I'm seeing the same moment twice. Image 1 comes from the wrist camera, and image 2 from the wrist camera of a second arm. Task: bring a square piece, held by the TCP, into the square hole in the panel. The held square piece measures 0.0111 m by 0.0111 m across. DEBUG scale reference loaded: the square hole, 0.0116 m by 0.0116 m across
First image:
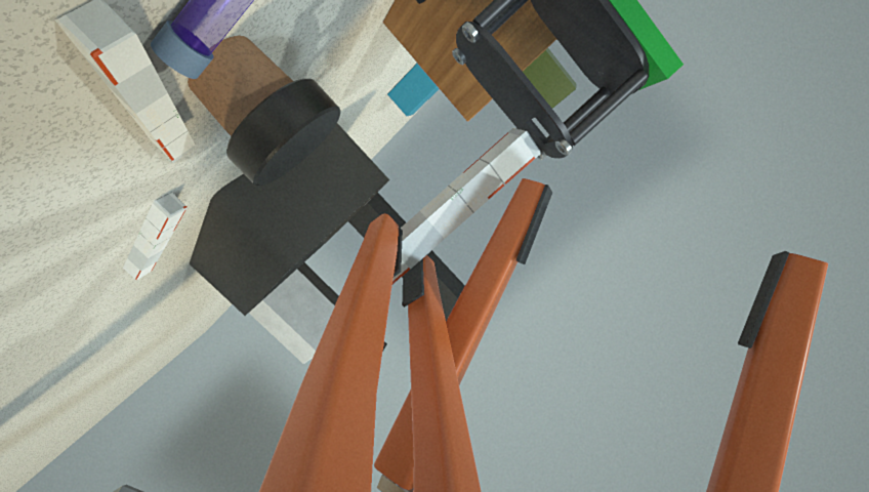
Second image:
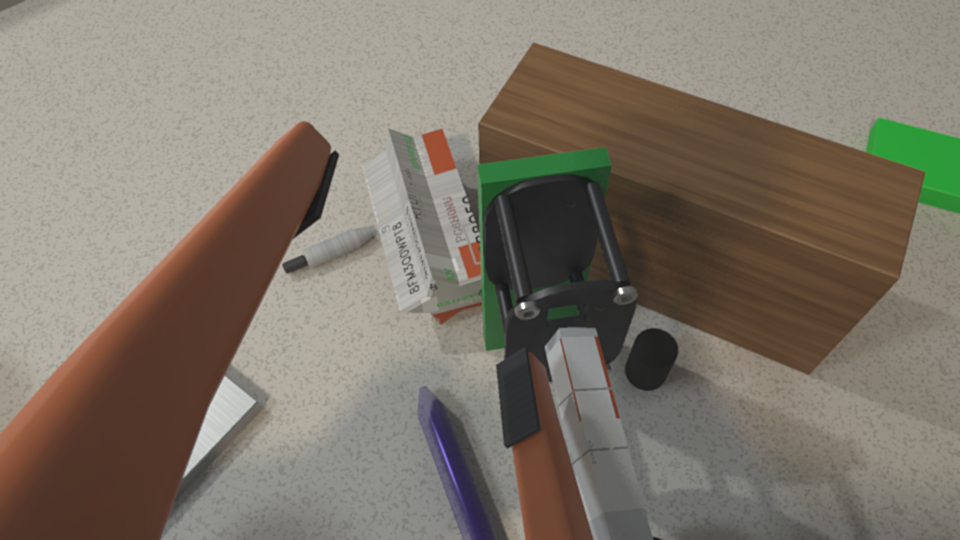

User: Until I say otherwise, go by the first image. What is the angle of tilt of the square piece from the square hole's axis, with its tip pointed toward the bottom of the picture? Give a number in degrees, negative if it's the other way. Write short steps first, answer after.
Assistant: Tip at (527, 139)
50 mm back along its center line: (431, 225)
If it were straight, that would be at (432, 227)
The difference has a component of 2.3 px toward the top of the picture
At about 2.55 px/mm, that's 2.3 / 2.55 = 0.9 mm
Its back end leans asin(0.9 / 50) = 1° that way, so its tip points toward the bottom of the picture
So: 1

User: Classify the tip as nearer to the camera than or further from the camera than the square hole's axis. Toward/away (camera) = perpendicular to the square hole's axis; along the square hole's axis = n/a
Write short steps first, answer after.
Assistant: The first image: tip at (527, 139), square hole at (539, 131)
The second image: tip at (569, 335), square hole at (567, 315)
Let g be the gap along the axis, d the offset away from the first image's camera, and s the offset downward in the first image
s ≈ -0.8 mm
In the first image it looks 5.3 mm out along the axis: 0.95 g + 0.31 d = 5.3
In the second image it looks -0.9 mm across the axis (right is positive): 1.0 d + 0.07 s = -0.9
Solving: g = 5.9 mm, d = -0.8 mm
So: Nearer

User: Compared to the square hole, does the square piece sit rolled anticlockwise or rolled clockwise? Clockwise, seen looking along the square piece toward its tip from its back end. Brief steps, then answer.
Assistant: Across its tip, its midline runs from (521, 129) to (533, 149)
Matched to the square hole, that would run from (519, 129) to (535, 149)
So it's rolled about 17° clockwise
So: Clockwise

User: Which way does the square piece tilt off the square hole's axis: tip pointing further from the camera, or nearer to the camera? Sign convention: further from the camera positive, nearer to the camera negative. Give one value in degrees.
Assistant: 0
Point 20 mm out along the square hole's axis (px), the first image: (501, 166)
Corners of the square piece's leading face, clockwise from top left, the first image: (515, 128), (527, 131), (540, 151), (527, 147)
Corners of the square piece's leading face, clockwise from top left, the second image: (559, 327), (592, 327), (578, 343), (546, 343)
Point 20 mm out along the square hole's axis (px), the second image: (584, 380)
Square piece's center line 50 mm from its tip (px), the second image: (615, 517)
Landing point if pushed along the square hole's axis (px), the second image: (564, 317)
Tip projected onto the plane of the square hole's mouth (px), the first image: (538, 129)
